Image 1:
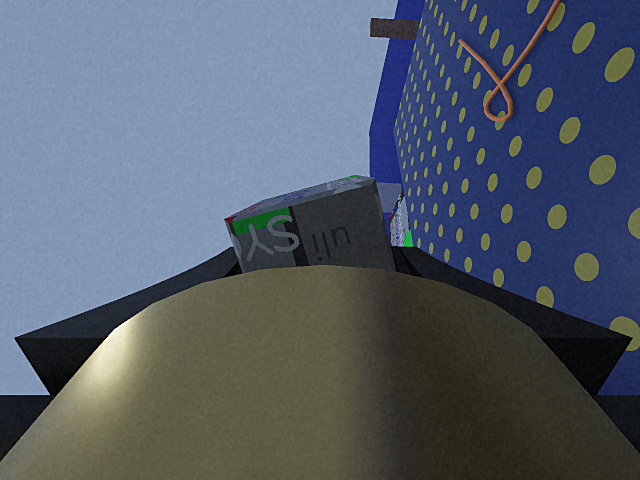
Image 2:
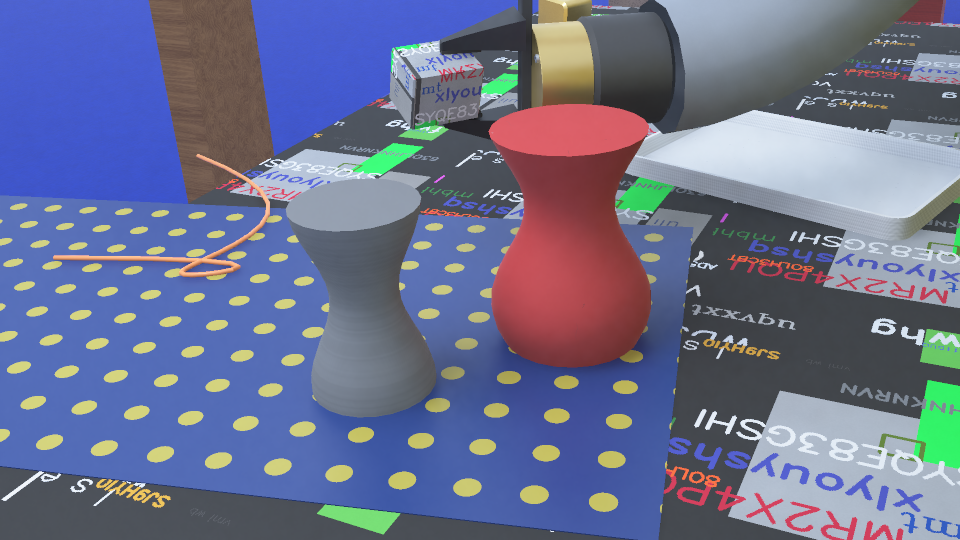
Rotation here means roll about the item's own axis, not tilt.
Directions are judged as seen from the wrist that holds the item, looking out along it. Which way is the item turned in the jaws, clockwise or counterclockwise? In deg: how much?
counterclockwise, 15°
